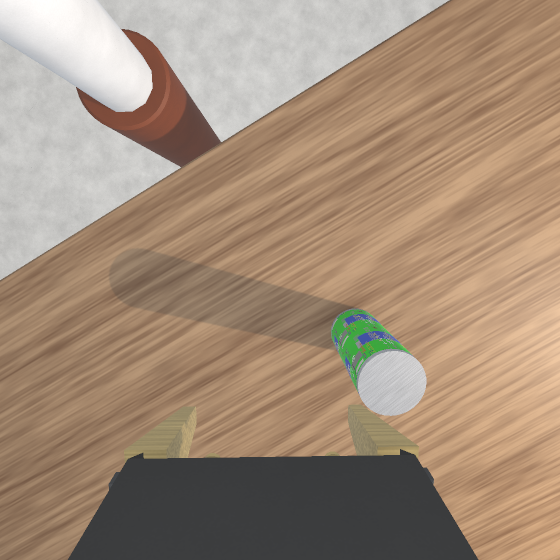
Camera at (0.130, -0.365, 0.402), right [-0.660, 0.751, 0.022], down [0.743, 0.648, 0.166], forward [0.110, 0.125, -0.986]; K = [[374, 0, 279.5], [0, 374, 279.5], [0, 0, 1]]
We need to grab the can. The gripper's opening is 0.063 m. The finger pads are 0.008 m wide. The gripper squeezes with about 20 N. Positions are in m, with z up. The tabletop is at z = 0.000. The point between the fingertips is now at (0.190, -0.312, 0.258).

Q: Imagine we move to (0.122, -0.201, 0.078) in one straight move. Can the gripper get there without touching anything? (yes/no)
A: no
